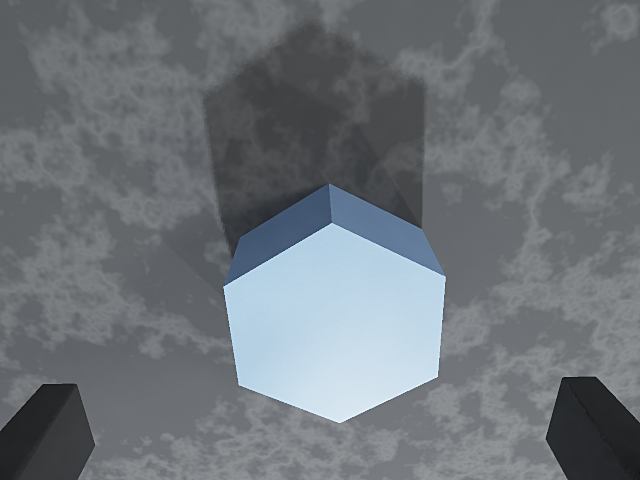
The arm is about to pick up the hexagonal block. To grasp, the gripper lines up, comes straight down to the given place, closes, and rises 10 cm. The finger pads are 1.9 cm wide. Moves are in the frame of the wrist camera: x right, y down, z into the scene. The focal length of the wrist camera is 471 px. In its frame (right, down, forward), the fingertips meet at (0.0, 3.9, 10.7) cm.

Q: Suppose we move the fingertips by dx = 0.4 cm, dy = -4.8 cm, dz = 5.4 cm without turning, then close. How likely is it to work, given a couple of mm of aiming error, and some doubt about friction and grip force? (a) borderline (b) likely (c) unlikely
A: c
